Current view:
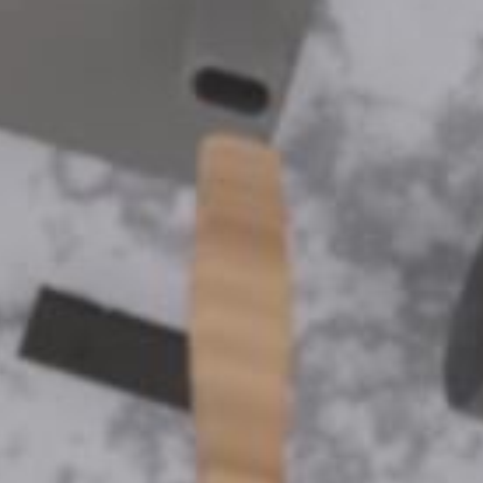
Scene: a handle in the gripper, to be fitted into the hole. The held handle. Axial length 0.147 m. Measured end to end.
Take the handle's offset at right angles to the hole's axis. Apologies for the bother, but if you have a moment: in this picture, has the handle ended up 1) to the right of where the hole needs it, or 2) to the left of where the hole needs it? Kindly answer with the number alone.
1
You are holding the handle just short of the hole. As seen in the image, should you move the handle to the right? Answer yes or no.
No
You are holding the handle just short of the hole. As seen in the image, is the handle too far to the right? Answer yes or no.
Yes
